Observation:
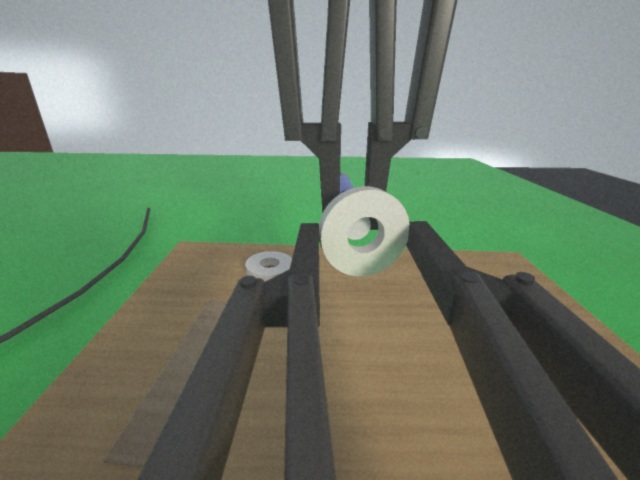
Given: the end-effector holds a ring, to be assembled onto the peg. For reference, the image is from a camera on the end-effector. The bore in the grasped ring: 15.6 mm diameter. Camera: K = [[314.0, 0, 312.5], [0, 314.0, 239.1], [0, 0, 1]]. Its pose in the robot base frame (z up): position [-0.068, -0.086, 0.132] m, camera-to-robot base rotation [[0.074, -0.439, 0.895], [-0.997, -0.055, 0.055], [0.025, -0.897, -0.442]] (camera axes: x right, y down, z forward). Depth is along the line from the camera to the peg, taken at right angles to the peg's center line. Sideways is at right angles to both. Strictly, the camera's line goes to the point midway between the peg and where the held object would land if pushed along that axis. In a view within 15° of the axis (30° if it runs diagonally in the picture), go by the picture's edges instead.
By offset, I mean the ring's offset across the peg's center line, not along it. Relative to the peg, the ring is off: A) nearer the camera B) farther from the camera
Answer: B
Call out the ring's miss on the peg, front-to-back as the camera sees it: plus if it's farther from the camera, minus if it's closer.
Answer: +1 mm
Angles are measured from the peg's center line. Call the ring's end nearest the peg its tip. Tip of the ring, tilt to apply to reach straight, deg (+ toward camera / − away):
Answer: -4.4°
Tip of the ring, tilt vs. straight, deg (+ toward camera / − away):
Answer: 4.4°
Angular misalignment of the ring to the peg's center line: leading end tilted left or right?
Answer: left
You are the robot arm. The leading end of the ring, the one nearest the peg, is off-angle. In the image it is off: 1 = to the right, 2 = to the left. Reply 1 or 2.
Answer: 2
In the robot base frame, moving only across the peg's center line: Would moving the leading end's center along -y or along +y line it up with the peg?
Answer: +y
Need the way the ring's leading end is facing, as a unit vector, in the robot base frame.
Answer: [0.97, 0.23, -0.09]
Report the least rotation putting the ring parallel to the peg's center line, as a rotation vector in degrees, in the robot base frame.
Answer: [-1, 0, -10]
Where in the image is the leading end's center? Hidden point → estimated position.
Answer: (360, 229)
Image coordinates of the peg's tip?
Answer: (355, 225)
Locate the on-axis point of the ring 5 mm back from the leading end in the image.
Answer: (364, 233)
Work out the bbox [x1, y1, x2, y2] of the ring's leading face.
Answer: [318, 186, 402, 268]
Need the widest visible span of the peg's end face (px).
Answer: 29 px
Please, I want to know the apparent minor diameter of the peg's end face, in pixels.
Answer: 27 px
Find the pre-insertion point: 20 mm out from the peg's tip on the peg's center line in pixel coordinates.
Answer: (361, 242)
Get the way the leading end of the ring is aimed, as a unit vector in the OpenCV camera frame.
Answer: [-0.16, -0.36, 0.92]
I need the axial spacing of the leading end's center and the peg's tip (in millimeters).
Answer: 3 mm
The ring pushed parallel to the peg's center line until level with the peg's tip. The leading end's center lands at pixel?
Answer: (359, 227)
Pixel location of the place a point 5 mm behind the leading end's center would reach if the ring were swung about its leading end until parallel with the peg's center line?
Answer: (362, 233)
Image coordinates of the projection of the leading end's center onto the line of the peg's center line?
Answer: (356, 228)
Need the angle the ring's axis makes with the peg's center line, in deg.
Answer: 10.2°
